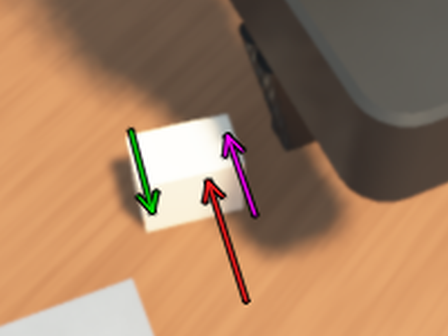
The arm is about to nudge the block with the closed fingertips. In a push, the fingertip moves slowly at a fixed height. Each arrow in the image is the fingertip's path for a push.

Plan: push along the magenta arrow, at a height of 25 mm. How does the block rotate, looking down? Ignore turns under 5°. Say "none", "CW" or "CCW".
CCW
